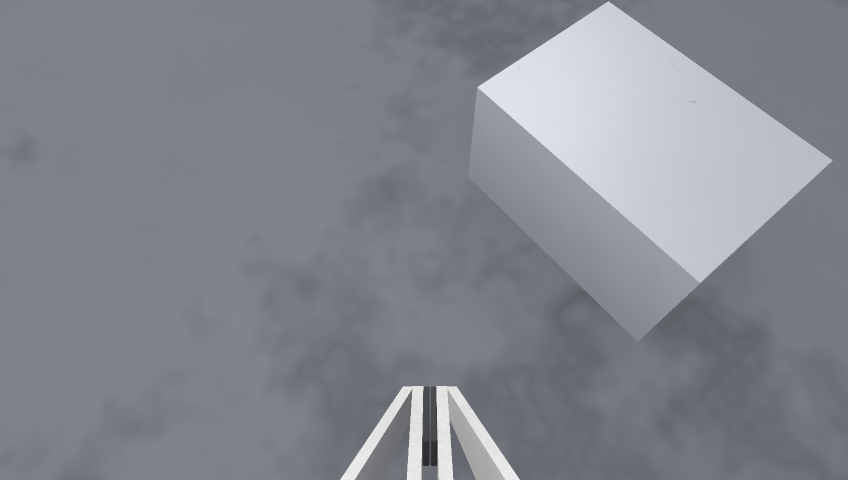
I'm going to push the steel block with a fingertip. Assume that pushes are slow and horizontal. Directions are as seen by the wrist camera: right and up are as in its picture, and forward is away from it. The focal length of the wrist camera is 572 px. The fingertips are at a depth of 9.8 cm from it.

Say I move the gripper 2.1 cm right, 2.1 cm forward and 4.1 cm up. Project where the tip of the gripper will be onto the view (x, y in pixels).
(530, 173)

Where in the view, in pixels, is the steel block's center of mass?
(622, 169)

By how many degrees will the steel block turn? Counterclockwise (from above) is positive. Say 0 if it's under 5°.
-17
